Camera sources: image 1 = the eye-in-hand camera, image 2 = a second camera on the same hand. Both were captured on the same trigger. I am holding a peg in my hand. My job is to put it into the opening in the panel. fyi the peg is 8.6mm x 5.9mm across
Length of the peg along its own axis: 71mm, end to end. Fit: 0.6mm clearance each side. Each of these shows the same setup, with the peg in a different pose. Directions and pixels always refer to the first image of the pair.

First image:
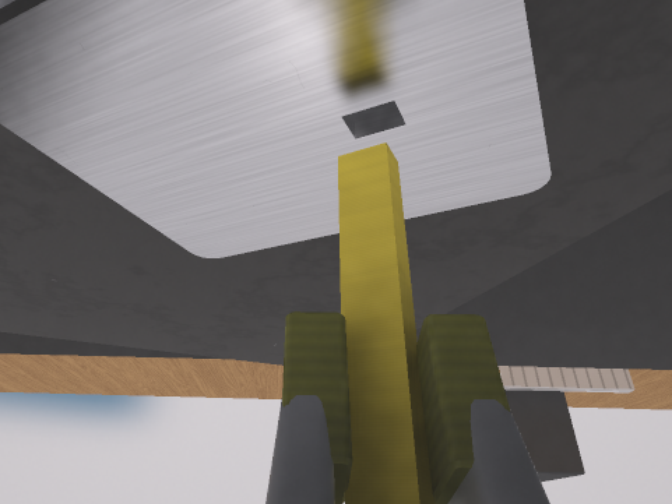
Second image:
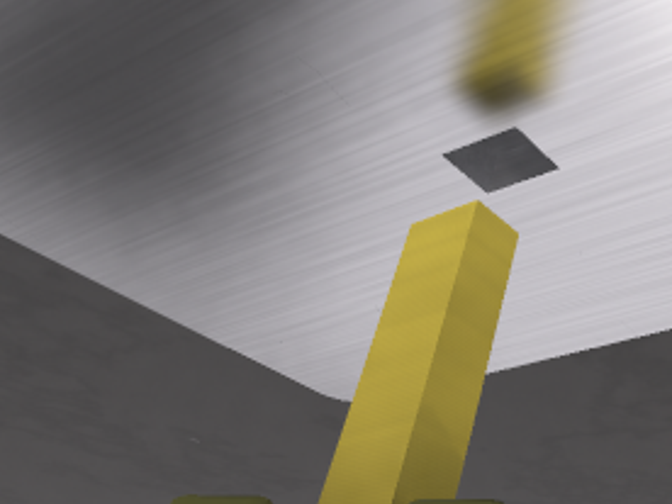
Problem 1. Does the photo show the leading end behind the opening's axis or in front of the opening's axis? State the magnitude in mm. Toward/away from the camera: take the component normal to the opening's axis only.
in front, 0.7 mm
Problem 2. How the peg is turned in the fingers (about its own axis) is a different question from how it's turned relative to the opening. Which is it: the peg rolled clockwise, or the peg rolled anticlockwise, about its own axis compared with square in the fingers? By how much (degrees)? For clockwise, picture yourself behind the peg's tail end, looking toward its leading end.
anticlockwise, 27°
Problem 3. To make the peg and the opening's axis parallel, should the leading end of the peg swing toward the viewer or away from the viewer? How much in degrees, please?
toward, 1°
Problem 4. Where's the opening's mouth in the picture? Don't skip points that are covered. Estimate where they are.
x=373, y=120

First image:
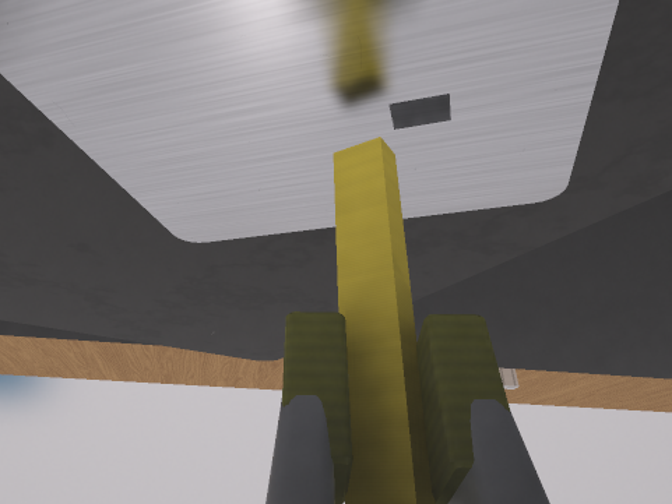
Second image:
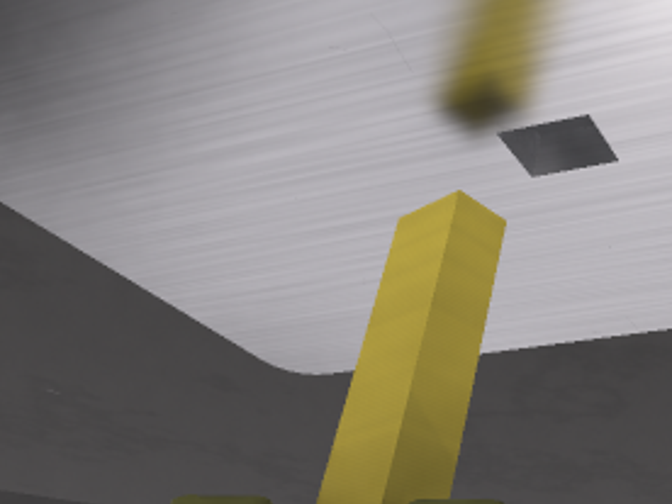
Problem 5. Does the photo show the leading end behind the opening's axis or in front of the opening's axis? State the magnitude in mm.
behind, 0.2 mm
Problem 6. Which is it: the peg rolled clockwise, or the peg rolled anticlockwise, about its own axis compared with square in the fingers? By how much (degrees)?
anticlockwise, 31°
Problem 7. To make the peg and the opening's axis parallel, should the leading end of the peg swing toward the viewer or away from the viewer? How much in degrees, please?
away, 1°
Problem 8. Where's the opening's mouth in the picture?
x=420, y=112

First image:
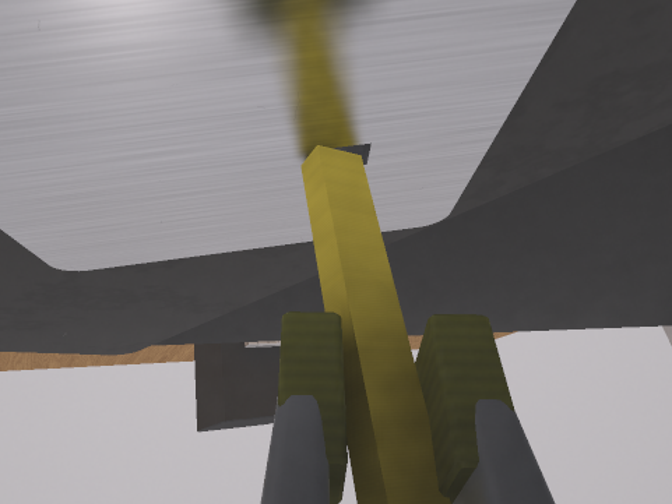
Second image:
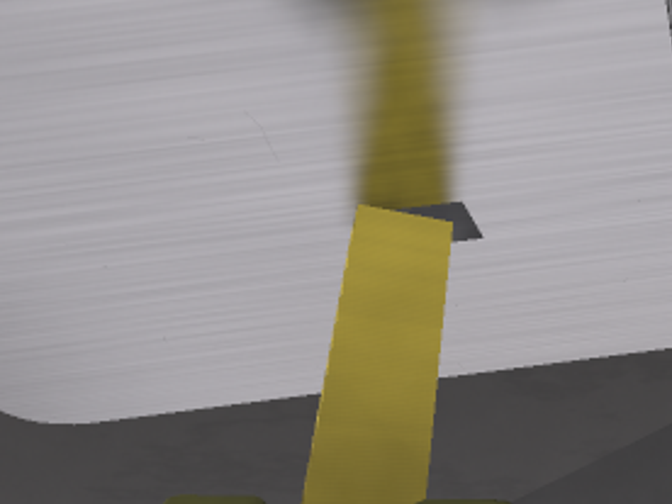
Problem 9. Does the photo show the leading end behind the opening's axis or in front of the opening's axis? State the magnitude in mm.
in front, 1.0 mm
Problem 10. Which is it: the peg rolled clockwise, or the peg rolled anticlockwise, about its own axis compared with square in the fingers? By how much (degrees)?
clockwise, 29°
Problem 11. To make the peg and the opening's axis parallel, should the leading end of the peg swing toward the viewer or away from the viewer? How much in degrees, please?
toward, 7°
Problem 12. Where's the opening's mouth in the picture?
x=341, y=157

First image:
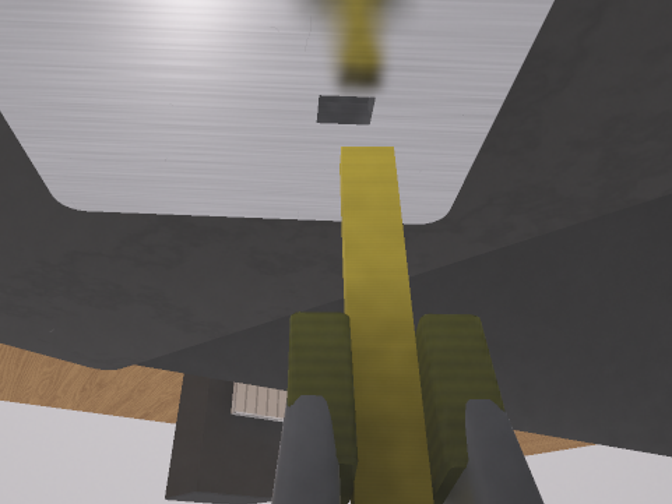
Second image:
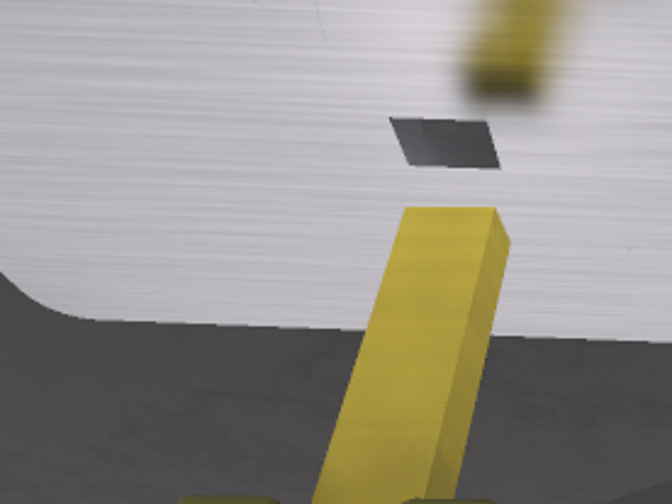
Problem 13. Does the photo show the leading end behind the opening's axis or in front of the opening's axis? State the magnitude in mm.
behind, 1.6 mm
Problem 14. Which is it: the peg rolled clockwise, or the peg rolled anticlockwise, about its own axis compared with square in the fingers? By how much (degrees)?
0°
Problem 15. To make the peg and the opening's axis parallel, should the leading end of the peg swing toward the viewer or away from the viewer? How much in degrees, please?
away, 3°
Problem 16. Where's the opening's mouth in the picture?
x=345, y=110

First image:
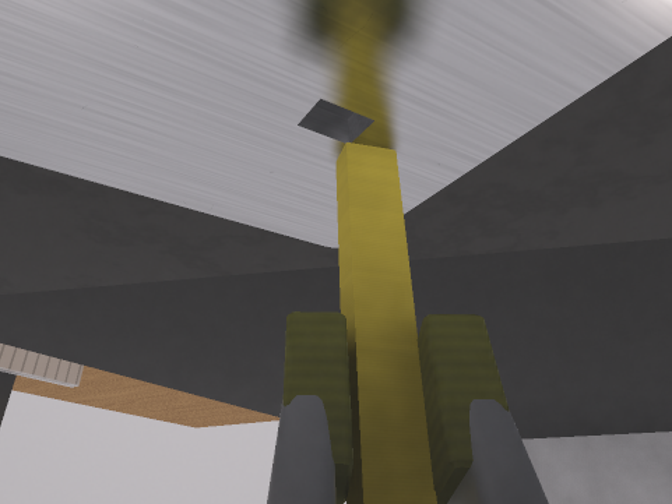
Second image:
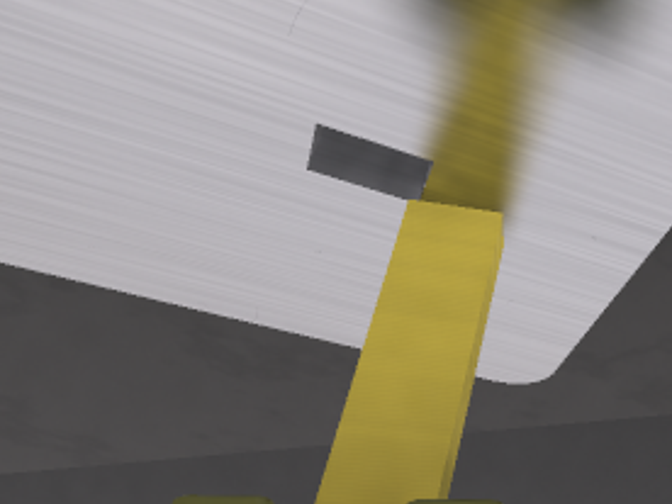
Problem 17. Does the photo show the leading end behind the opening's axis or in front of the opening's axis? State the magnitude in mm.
behind, 9.0 mm
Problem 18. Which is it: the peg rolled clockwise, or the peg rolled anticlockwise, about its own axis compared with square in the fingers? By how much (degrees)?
clockwise, 15°
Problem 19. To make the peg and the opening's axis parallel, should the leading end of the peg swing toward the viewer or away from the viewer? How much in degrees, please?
0°
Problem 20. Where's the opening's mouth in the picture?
x=335, y=122
